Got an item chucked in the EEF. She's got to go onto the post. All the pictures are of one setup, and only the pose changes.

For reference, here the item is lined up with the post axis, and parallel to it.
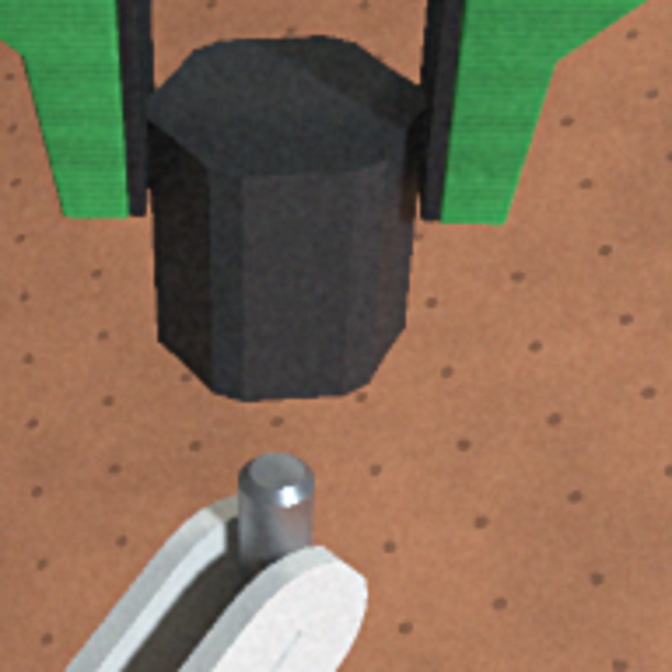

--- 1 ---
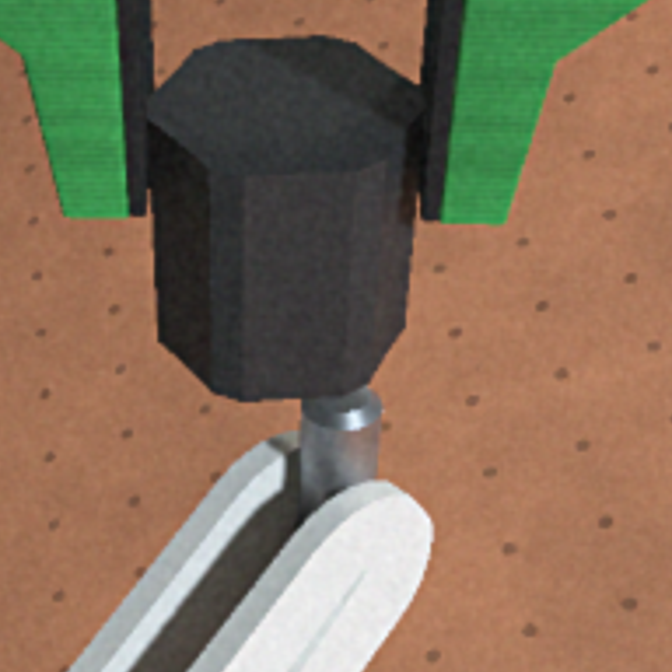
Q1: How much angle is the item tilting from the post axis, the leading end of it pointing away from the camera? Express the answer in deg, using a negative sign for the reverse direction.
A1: +3

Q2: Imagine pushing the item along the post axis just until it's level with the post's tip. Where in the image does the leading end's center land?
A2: x=278, y=392

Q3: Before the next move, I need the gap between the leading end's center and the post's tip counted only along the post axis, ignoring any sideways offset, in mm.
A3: 7 mm

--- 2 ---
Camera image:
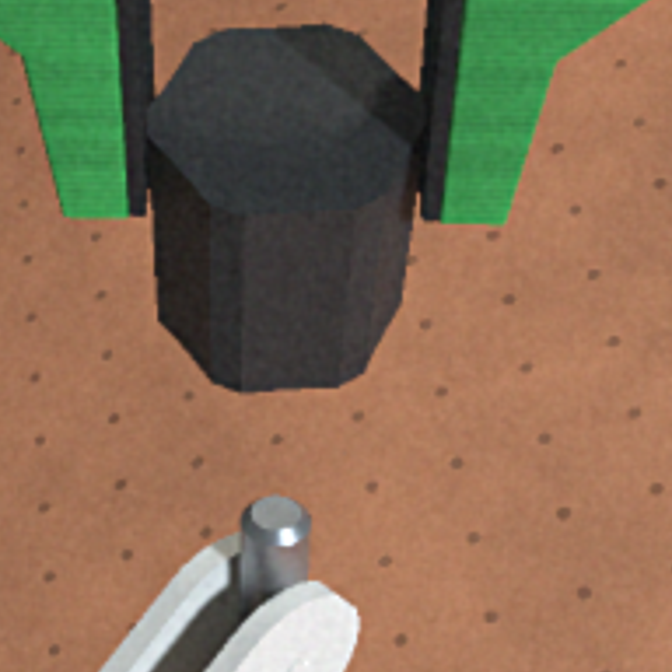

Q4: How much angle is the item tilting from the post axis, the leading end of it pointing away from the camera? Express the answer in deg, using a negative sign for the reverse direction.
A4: +12

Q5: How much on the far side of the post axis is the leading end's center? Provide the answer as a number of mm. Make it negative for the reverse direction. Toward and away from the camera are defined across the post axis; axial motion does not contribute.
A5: -4

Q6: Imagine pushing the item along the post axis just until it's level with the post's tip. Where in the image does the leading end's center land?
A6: x=272, y=542

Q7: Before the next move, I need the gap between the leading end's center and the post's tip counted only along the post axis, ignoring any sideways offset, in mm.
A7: 30 mm

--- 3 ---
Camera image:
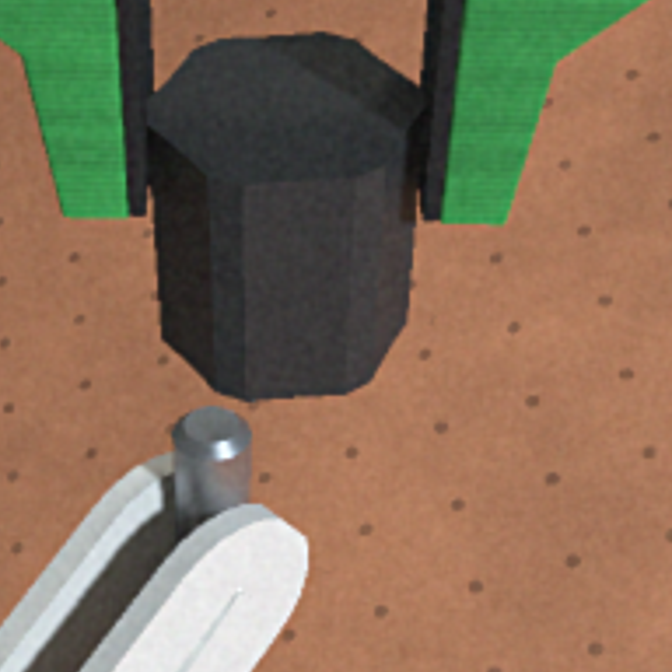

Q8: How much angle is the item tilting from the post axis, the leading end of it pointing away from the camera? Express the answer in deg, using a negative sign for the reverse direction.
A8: +2

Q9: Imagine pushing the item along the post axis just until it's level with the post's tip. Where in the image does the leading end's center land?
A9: x=280, y=424

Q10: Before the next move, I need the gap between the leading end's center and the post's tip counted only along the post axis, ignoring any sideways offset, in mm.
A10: 12 mm

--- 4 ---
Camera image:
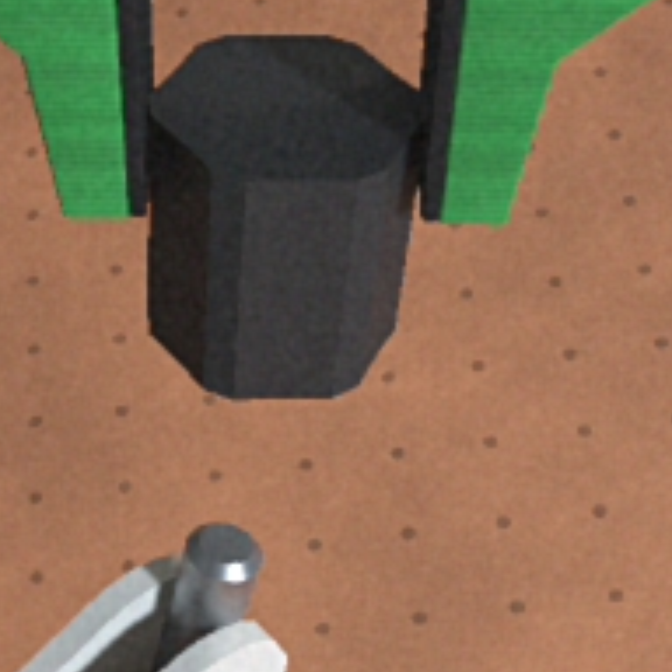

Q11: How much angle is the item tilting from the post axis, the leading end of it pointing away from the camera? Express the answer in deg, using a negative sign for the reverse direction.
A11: +2

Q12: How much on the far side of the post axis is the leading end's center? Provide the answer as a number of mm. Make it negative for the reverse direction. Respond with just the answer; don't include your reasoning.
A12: +8

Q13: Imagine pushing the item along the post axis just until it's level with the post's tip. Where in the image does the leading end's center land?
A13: x=226, y=479

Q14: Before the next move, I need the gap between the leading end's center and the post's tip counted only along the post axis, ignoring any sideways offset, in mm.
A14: 19 mm
